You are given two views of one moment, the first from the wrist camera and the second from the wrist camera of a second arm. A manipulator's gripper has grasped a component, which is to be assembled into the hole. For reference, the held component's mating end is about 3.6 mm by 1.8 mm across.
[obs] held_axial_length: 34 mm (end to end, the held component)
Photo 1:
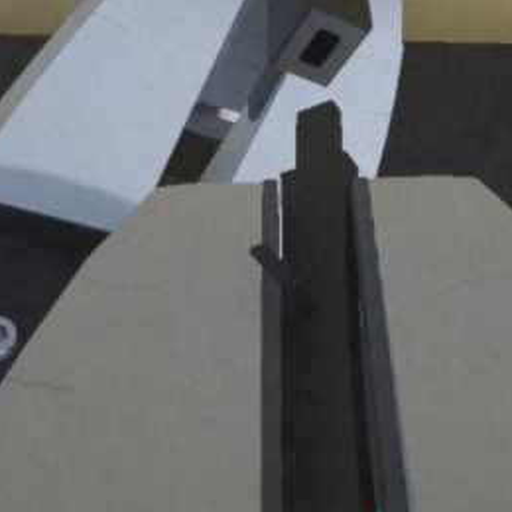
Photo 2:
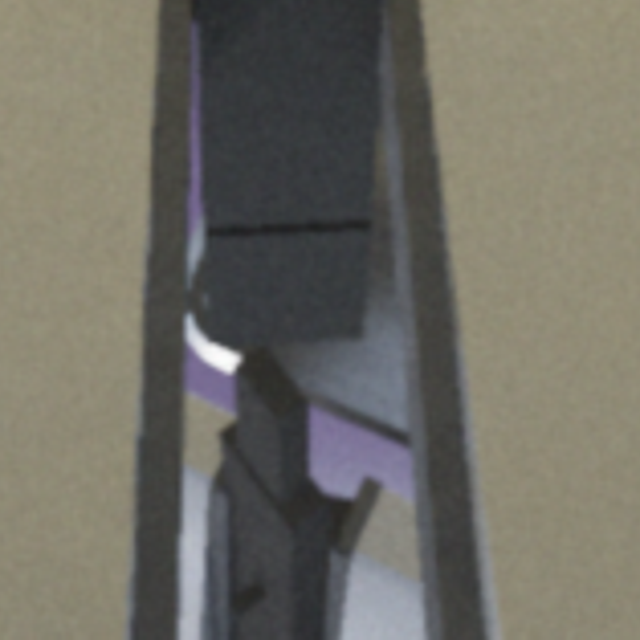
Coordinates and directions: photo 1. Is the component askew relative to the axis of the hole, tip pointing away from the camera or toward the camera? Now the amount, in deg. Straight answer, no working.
1° toward
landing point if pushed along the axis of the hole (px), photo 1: (315, 61)
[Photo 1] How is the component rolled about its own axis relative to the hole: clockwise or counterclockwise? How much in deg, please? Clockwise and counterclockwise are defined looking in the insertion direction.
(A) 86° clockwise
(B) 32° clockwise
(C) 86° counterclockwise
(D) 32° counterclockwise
B
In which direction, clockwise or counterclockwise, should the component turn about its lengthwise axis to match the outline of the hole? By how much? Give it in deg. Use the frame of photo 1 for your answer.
32° counterclockwise
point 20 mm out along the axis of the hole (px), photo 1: (333, 226)
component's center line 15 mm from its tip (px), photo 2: (277, 563)
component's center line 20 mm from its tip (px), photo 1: (320, 325)
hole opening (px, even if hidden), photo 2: (277, 260)
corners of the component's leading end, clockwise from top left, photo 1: (295, 112), (332, 98), (342, 111), (305, 125)
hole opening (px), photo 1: (319, 49)
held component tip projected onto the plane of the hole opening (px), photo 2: (271, 290)
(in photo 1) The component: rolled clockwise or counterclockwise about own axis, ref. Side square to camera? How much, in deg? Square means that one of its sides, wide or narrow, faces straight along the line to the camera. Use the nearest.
27° counterclockwise
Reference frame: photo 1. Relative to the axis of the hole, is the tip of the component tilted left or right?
right
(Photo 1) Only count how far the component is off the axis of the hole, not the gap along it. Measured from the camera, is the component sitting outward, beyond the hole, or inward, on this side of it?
Outward
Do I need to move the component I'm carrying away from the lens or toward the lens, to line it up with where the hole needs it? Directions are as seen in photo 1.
I need to move it toward the lens.
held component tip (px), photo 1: (318, 111)
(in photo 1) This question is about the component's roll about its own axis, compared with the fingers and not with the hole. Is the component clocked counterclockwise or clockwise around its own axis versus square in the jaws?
counterclockwise
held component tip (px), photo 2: (270, 381)
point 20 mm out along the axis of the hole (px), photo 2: (274, 505)
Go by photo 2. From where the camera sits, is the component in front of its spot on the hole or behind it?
in front
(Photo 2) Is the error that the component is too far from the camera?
No
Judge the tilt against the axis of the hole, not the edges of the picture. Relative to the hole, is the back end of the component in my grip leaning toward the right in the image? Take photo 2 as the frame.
Yes
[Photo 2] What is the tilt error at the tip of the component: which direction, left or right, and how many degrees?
Left, 2°
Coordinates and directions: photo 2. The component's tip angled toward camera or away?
away
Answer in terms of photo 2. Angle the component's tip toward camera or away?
toward
